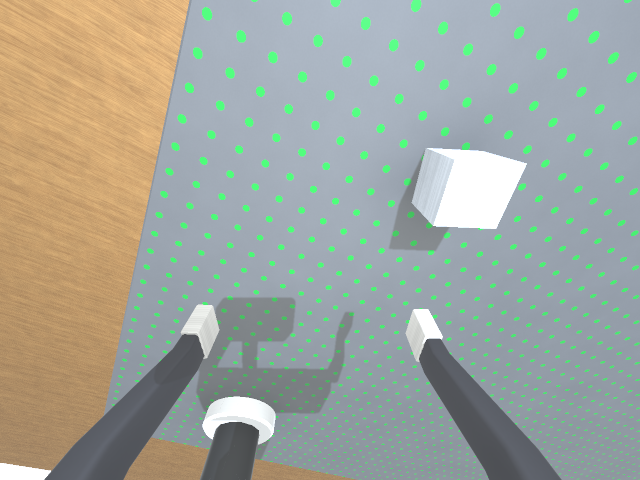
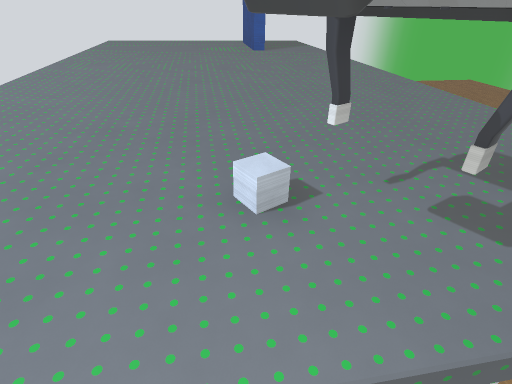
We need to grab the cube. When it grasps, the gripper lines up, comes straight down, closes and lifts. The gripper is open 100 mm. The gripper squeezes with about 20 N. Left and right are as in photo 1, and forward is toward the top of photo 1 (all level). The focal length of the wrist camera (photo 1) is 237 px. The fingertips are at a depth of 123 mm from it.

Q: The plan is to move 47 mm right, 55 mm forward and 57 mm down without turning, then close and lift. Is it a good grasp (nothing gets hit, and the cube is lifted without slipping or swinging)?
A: No

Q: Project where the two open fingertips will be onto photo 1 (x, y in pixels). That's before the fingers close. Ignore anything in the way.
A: (308, 180) and (470, 185)
